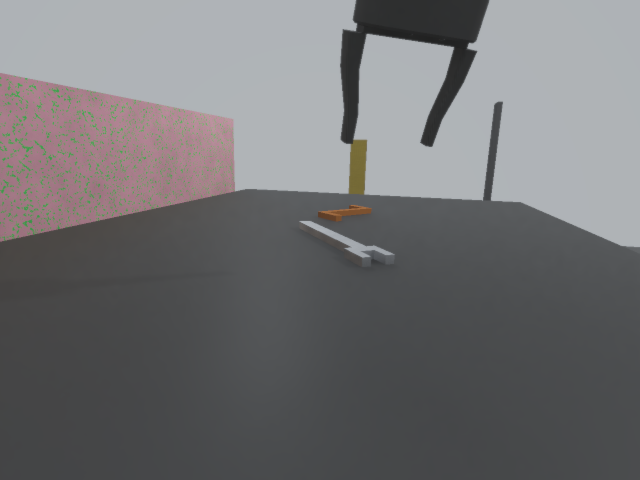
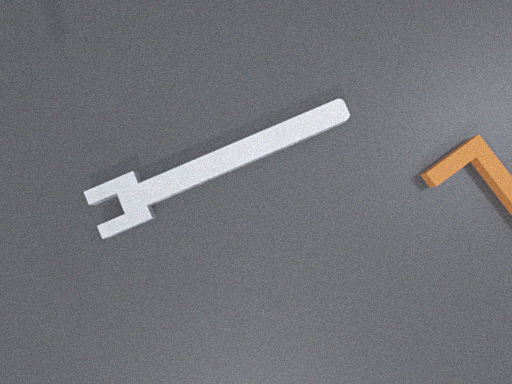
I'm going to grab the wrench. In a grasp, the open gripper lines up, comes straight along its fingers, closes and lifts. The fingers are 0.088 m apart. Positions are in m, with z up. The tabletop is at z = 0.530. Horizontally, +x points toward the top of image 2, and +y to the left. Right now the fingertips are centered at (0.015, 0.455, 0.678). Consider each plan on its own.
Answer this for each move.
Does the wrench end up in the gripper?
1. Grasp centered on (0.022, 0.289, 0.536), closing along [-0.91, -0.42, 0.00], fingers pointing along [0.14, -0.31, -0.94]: No
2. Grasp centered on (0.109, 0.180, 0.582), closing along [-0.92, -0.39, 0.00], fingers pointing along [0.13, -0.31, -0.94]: No
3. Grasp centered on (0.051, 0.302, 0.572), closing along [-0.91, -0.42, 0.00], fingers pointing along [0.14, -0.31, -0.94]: No
